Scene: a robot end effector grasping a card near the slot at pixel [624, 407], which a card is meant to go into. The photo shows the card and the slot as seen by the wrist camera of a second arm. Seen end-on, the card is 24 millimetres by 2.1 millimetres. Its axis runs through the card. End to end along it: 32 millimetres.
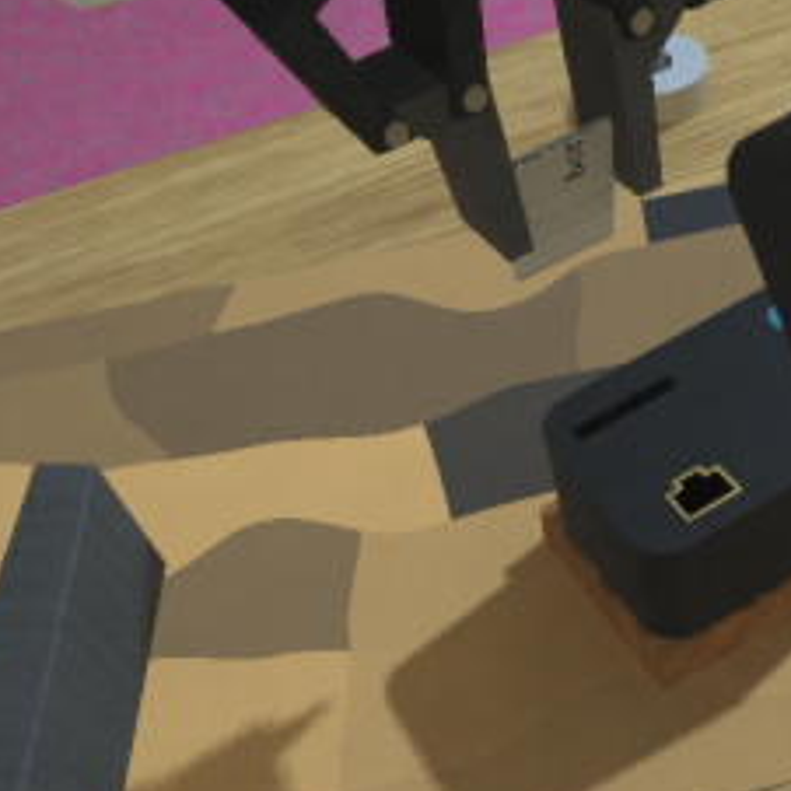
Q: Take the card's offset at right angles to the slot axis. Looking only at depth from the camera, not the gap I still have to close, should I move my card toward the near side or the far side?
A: Toward the near side.
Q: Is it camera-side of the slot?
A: No.
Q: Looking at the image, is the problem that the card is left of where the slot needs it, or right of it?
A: It's left of it.
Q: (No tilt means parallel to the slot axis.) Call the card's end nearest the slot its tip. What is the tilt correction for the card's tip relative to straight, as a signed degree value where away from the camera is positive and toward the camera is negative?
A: -7°
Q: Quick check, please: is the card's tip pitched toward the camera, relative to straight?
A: No
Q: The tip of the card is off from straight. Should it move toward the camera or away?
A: toward
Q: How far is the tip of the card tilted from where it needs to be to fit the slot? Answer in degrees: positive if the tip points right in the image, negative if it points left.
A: -4°
